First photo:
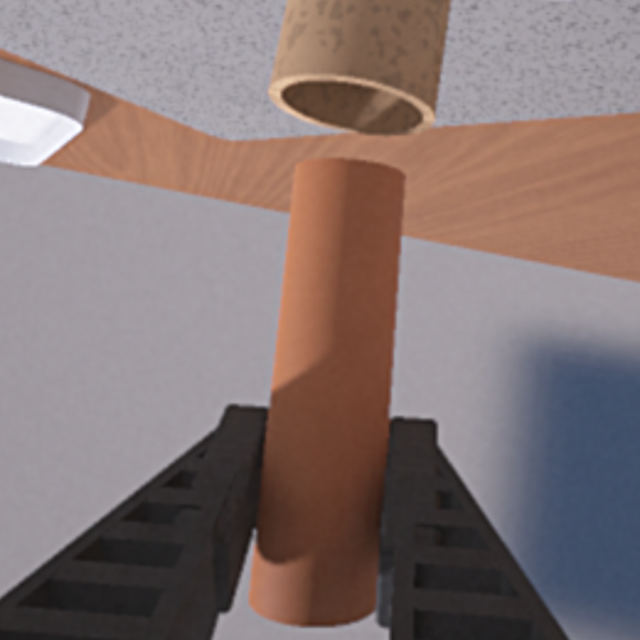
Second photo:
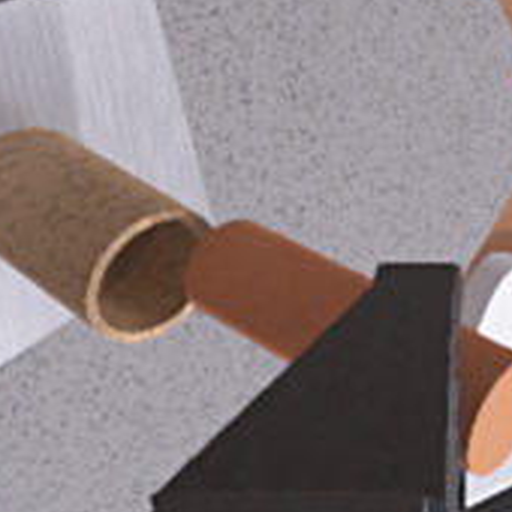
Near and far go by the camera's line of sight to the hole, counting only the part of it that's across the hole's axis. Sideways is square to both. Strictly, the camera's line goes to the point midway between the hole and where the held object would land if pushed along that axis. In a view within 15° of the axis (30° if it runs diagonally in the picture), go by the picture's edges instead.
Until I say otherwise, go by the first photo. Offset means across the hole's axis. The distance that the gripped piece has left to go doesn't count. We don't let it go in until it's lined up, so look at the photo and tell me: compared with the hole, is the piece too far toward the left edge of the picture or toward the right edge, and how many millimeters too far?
Toward the right edge, 2 mm

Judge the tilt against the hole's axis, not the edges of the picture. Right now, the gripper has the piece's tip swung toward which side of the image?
Left

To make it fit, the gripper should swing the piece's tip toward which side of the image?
Right

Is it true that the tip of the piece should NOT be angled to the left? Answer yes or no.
yes

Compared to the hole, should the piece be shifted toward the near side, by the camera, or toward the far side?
Toward the near side, 10 mm.

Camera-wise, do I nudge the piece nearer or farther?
nearer
